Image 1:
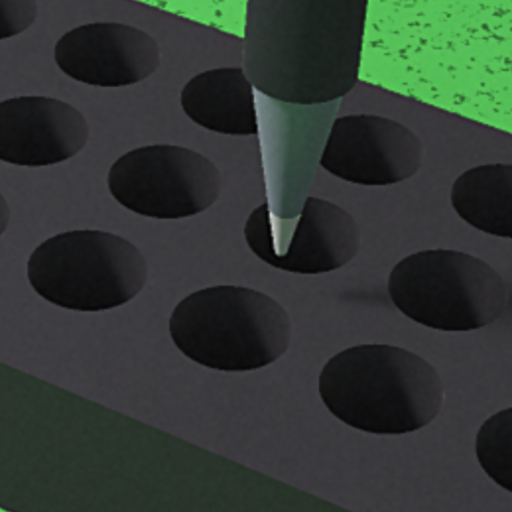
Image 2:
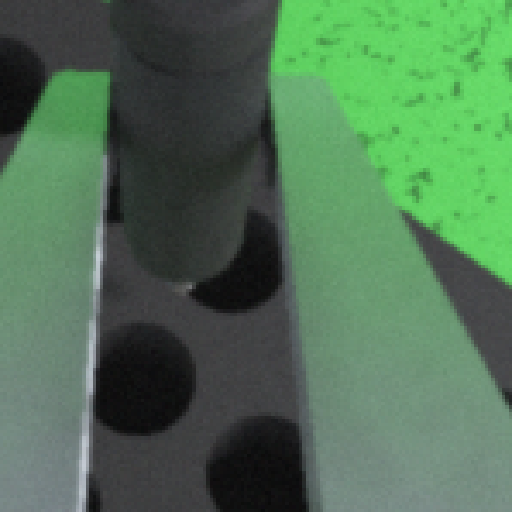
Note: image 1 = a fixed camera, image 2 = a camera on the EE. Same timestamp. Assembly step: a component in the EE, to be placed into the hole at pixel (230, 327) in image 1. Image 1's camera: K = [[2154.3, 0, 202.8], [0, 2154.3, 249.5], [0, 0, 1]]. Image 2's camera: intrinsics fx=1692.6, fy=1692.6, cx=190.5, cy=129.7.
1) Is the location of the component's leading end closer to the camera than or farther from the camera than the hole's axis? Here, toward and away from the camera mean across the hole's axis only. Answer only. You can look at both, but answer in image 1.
Farther
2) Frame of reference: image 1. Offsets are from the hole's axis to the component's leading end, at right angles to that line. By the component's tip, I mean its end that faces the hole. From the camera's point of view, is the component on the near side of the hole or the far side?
The far side.
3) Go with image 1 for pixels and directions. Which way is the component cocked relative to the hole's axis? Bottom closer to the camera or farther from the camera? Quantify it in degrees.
0°
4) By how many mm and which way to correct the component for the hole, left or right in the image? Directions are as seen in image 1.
5.5 mm left
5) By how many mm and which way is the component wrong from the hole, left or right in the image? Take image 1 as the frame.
5.5 mm right
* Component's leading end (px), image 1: (280, 251)
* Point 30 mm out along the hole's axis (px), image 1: (246, 147)
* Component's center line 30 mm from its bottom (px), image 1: (300, 65)
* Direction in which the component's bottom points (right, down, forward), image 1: [-0.05, 0.75, 0.66]
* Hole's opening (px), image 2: (231, 258)
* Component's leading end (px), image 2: (180, 288)
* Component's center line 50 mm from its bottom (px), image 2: (186, 172)
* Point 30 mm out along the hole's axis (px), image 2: (240, 194)
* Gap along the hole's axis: 7.0 mm
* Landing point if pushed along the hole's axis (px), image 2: (179, 301)
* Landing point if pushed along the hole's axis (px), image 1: (276, 291)
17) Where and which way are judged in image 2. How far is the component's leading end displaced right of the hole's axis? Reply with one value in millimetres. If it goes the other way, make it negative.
-7.2
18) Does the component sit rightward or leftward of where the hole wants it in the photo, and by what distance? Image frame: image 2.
Leftward, 7.2 mm
